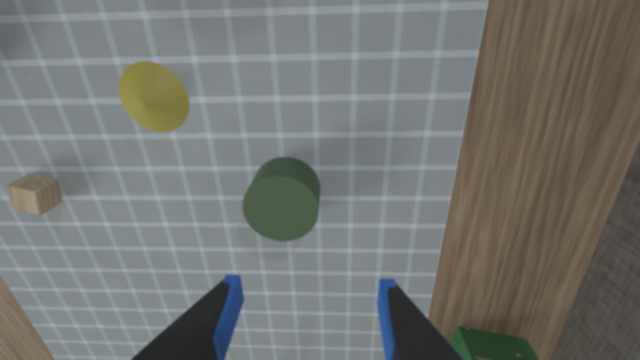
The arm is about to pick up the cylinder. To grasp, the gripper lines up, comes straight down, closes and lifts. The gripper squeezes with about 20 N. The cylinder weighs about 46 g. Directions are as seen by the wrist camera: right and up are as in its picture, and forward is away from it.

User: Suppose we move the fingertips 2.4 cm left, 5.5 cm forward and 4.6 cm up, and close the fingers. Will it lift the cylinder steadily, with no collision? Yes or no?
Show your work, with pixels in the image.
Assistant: Open fingertips: [227, 187] and [324, 188]
Their height above the table: 1.5 cm
Way in: clear.
The fingers overlap it by 1.4 cm from their tips.
Width at the pads: 4.6 cm
Once gripped, the pads press on it head-on.
Weight: about 46 g
Center of mass: [283, 198], 0.8 cm horizontally from the middle of where it's gripped
The pads can hold that.
Answer: Yes
